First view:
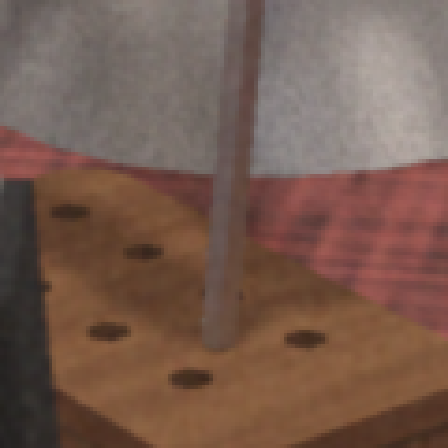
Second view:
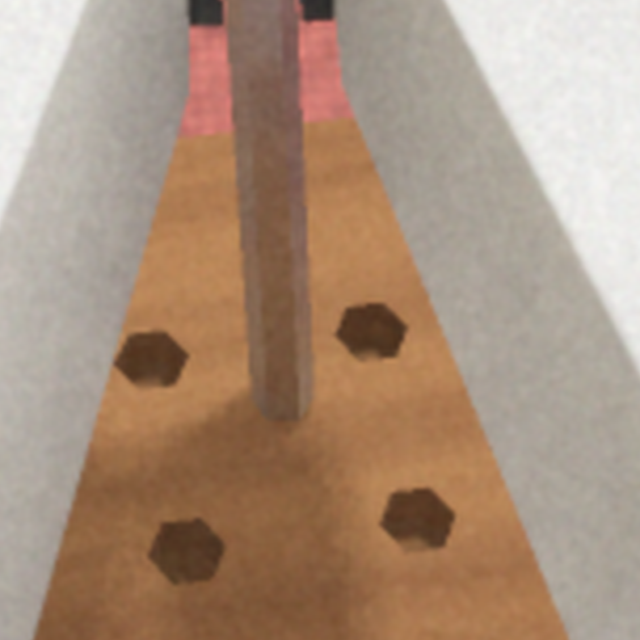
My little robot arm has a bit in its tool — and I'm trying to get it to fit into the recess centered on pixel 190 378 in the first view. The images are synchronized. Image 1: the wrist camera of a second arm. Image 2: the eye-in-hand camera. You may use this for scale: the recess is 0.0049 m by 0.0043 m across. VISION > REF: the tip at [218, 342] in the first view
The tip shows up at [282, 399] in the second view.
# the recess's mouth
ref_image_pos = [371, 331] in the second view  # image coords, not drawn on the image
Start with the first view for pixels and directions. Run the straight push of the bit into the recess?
Not yet. Swing the bit's back end 5° to the left, pivoting on its tip. Roll it 8° anticlockwise, as seen from its back end. Shift the bit 2.8 mm to the left and 7.5 mm toward the viewer. Then slide it straight in.
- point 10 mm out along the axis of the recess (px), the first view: [189, 287]
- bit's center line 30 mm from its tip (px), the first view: [241, 66]
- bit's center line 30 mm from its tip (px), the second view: [266, 100]
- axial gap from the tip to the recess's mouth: 0.3 mm
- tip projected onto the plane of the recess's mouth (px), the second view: [282, 402]
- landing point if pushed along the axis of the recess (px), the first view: [218, 345]
